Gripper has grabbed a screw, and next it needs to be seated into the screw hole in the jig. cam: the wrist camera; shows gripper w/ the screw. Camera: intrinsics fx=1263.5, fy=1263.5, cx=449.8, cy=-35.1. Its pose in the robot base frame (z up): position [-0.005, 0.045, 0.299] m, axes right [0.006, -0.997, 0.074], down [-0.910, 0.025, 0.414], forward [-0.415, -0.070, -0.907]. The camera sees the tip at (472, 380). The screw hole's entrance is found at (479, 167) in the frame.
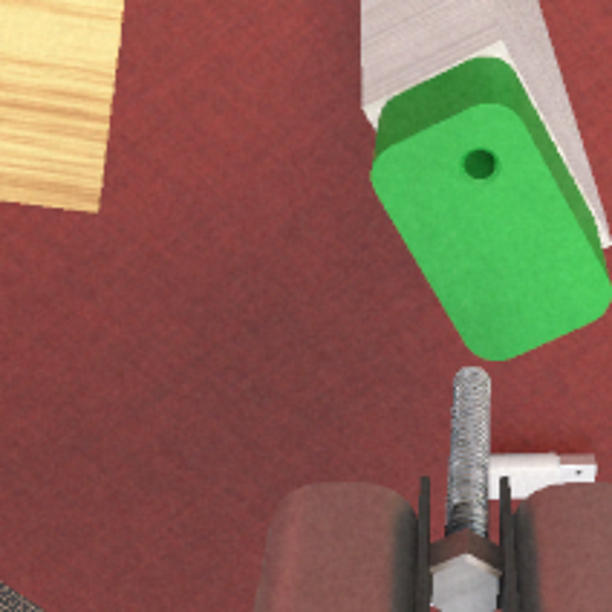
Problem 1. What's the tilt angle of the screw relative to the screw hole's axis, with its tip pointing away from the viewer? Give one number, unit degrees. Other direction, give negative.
0.7

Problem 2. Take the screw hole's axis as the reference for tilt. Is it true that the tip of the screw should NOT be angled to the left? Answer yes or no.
no

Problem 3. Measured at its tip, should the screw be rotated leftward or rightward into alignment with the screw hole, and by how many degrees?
Leftward, 2.1°

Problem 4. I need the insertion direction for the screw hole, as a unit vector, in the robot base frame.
[-0.14, -0.07, -0.99]

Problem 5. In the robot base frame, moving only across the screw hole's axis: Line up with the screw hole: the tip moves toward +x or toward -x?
-x

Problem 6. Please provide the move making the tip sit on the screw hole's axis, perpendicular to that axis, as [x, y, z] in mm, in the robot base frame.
[-4.5, -2.2, 0.8]

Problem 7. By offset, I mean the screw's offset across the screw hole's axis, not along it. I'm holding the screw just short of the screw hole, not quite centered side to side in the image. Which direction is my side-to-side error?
Leftward.

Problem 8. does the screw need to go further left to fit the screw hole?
no

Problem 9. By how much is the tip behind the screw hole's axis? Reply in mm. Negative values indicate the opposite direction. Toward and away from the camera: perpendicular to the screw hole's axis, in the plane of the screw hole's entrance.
-4.6

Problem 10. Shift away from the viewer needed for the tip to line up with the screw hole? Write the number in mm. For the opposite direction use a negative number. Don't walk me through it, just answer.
4.6

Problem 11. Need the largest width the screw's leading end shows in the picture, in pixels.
36

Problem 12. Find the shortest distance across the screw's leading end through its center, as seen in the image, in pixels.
31

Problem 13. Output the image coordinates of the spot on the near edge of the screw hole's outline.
(479, 152)

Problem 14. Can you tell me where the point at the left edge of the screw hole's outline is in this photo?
(463, 167)

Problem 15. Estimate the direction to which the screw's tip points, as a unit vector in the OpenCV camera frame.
[0.04, -0.27, 0.96]

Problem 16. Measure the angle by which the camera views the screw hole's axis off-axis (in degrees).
25.4

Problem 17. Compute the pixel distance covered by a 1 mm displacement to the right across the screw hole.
6.4

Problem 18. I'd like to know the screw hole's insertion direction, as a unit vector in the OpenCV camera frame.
[0.00, -0.28, 0.96]

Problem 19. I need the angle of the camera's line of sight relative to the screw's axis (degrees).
33.9

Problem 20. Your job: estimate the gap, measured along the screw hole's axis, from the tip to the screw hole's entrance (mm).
62.2

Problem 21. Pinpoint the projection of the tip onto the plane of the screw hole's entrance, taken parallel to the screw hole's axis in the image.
(465, 140)
